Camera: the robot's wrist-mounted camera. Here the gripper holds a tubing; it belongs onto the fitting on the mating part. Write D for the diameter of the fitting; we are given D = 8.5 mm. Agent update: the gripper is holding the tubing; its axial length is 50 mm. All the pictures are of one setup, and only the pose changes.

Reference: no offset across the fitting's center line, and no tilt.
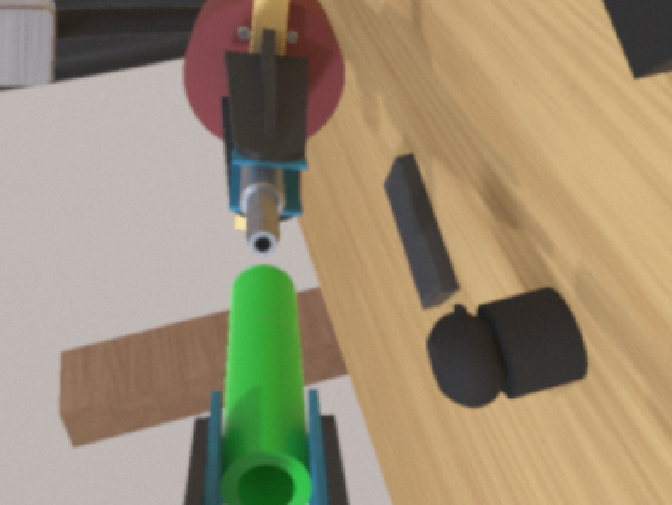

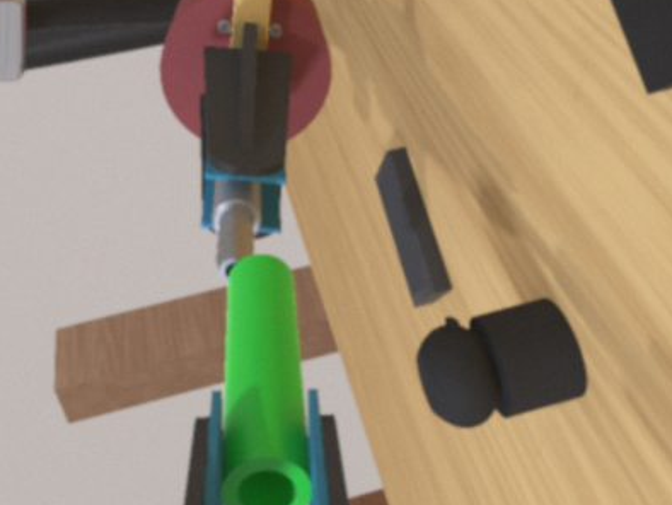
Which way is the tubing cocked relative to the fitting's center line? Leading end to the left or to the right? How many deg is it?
0°

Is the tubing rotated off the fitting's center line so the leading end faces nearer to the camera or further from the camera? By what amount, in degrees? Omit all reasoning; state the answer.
3° nearer

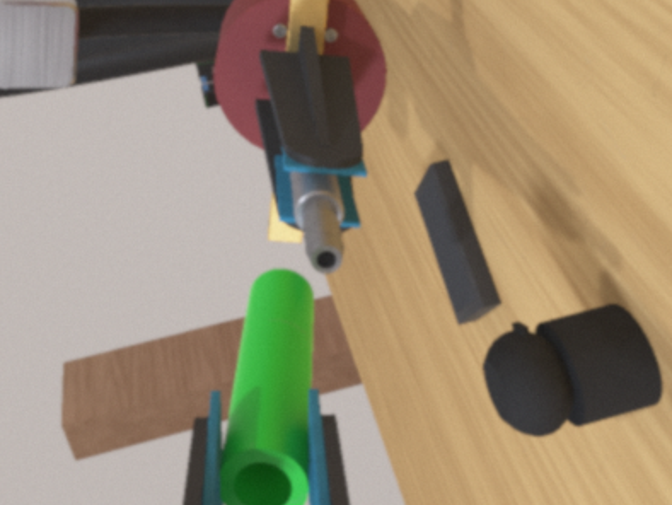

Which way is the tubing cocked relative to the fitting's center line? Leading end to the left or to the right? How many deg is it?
5° right

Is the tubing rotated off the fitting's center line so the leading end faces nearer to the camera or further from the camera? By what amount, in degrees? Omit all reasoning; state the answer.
1° further

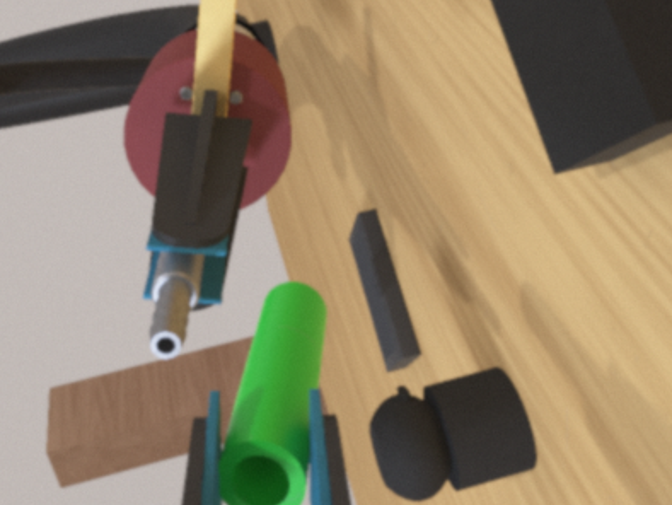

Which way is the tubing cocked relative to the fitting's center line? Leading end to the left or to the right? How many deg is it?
9° right

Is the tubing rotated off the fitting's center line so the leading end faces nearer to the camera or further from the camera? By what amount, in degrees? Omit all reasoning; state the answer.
4° further

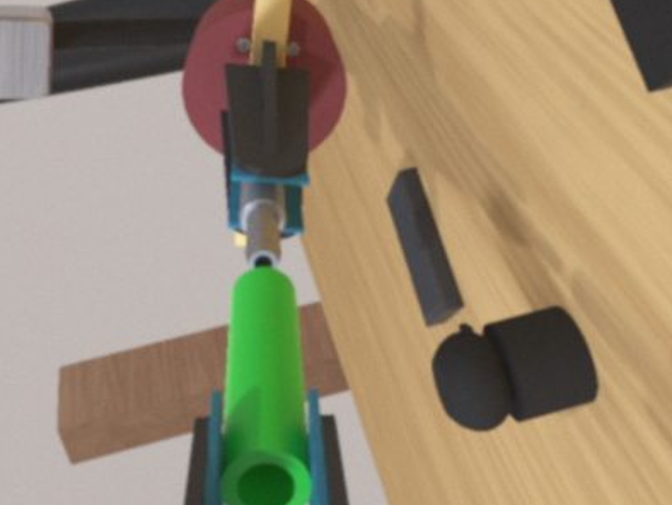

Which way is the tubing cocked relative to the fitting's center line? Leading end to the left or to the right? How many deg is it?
0°

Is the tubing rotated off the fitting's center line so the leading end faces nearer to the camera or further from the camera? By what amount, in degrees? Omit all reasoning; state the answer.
0°

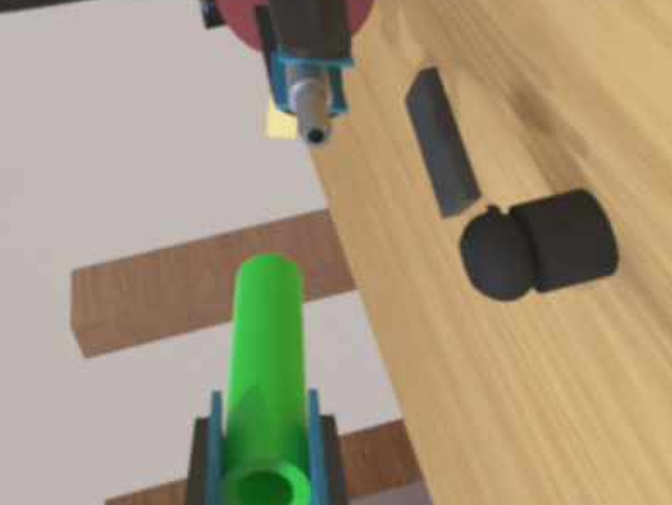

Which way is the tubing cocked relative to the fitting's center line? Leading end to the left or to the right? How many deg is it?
2° right

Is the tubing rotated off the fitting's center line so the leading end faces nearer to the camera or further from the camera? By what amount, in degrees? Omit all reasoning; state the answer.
1° further

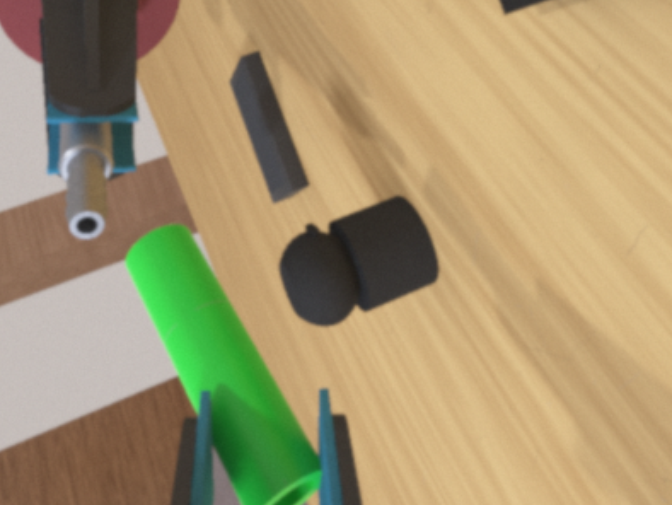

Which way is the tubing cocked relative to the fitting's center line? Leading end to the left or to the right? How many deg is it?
19° left

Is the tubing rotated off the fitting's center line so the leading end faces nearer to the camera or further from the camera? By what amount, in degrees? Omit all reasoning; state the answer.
16° nearer

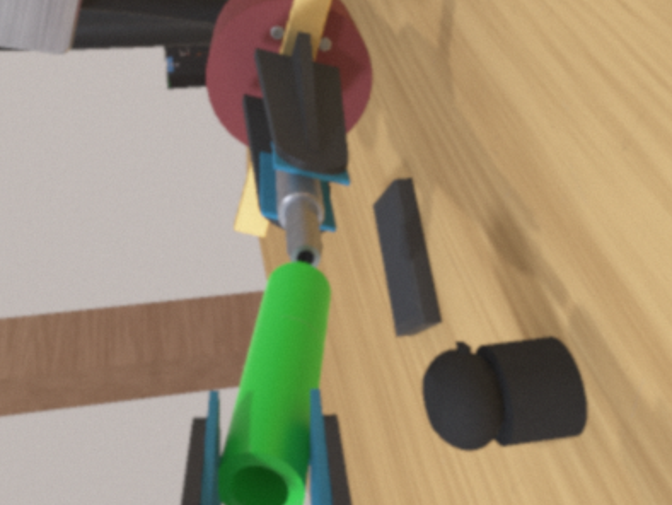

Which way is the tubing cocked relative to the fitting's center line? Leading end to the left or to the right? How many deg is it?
10° right

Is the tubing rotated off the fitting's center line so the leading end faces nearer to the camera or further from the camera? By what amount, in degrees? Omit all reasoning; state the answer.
1° nearer
